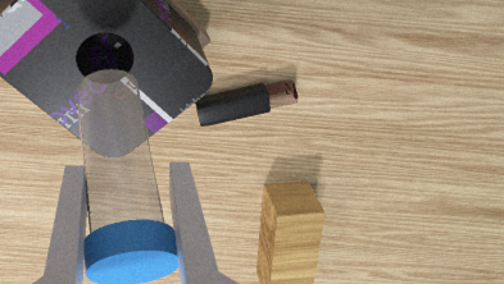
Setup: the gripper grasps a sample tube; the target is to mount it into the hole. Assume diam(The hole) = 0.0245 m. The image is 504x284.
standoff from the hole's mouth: 2.68 cm

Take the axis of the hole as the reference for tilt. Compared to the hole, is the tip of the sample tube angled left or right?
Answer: Left.

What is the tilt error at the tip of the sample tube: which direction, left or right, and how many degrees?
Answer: Left, 4°
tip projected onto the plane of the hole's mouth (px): (104,54)
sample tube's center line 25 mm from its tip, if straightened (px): (109,126)

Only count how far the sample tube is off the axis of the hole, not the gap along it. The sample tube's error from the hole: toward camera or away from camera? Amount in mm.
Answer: Toward camera, 2.2 mm.

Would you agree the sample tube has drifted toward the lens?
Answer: Yes
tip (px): (106,87)
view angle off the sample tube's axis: 52°
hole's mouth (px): (104,58)

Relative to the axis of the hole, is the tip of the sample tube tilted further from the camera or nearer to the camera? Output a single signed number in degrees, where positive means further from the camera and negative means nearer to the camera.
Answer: -21

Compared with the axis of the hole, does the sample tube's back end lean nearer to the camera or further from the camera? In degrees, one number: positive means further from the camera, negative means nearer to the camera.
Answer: 21
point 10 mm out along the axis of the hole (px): (105,70)
